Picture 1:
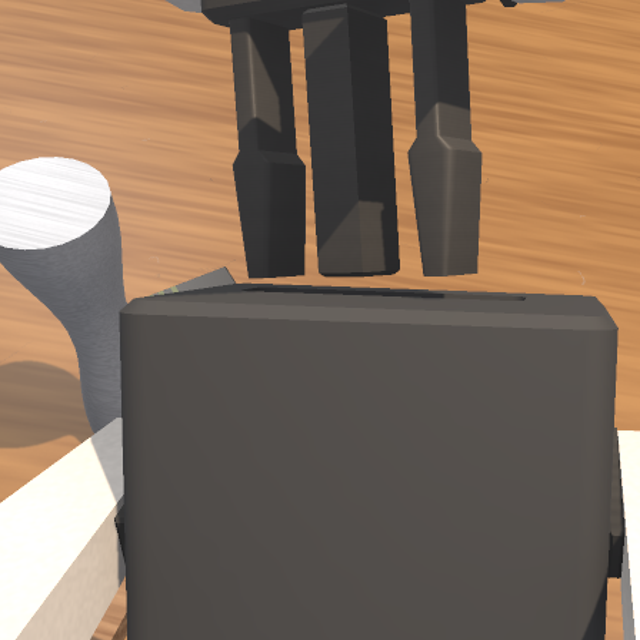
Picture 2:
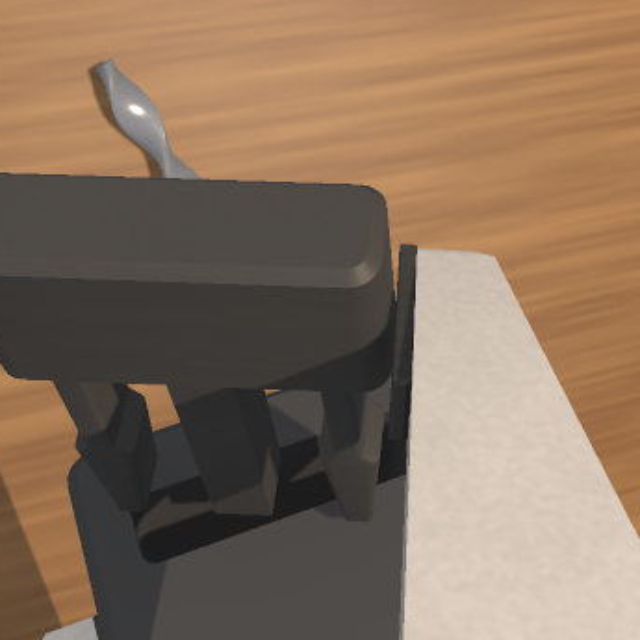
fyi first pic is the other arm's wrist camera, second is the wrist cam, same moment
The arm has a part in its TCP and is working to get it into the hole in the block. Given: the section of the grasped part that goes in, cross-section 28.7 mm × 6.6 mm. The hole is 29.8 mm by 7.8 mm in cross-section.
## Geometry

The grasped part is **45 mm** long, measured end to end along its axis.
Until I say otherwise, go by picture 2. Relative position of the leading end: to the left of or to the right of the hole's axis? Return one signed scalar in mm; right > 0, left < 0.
-2.9
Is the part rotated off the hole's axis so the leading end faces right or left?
Right
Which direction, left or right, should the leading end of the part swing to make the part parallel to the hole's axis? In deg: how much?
4° left
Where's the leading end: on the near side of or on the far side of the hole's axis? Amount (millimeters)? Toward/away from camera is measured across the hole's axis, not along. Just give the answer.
0.6 mm to the near side
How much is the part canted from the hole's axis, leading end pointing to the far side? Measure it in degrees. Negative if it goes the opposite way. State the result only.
1
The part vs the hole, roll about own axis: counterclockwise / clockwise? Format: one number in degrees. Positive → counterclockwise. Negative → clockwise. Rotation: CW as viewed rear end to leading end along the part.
-26
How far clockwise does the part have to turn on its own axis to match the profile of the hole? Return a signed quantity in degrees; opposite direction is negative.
-26
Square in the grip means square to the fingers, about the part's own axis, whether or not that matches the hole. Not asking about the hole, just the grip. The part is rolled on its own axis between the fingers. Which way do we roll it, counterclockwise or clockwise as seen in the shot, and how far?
Counterclockwise, 2°
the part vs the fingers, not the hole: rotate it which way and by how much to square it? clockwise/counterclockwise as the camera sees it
counterclockwise, 2°
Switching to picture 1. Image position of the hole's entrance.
[388, 293]
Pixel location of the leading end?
[360, 275]
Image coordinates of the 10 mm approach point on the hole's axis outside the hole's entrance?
[389, 200]
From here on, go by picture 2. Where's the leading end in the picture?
[249, 485]
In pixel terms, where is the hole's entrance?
[278, 483]
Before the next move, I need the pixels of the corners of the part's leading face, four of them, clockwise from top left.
[131, 451], [378, 461], [372, 522], [117, 511]
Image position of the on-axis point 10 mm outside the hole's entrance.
[272, 436]
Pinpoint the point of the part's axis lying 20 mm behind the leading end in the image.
[217, 387]
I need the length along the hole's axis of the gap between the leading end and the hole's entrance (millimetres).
1.8
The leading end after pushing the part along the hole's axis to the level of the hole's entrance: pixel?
[250, 494]
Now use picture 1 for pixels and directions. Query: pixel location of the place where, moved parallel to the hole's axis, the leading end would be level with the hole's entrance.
[360, 292]
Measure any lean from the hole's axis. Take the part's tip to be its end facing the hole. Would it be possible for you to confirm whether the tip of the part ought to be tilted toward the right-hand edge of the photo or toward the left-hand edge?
It ought to be tilted toward the left-hand edge.
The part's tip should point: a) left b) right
a
